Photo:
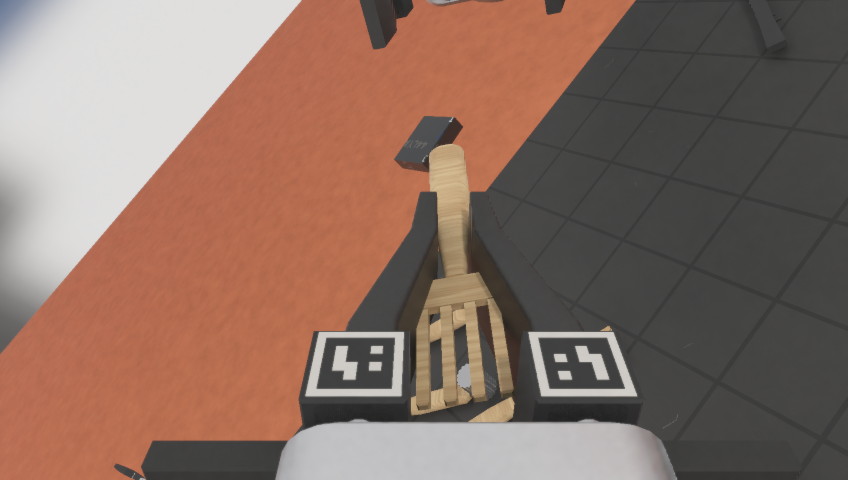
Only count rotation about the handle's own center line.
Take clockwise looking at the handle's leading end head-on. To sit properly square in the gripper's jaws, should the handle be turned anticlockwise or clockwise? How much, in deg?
anticlockwise, 12°
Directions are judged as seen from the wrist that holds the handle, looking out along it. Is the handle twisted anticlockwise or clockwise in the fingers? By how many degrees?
anticlockwise, 12°
